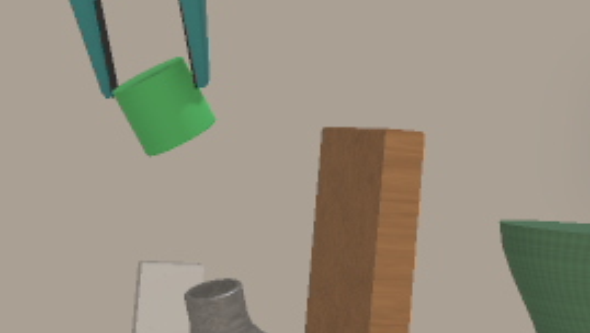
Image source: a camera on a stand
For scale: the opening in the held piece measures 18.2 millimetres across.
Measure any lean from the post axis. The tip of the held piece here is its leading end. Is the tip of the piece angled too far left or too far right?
Too far right

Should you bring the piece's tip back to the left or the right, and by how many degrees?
The left, 17°
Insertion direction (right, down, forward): [0.14, 0.97, 0.21]
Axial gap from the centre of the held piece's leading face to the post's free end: 35.7 mm
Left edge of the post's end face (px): (183, 295)
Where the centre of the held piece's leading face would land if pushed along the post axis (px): (204, 248)

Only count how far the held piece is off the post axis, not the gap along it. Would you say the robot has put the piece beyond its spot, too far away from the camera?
Yes
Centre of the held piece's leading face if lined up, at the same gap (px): (188, 167)
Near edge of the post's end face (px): (214, 297)
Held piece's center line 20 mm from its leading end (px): (150, 79)
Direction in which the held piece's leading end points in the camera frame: [0.42, 0.88, 0.23]
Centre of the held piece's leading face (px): (181, 137)
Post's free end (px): (212, 288)
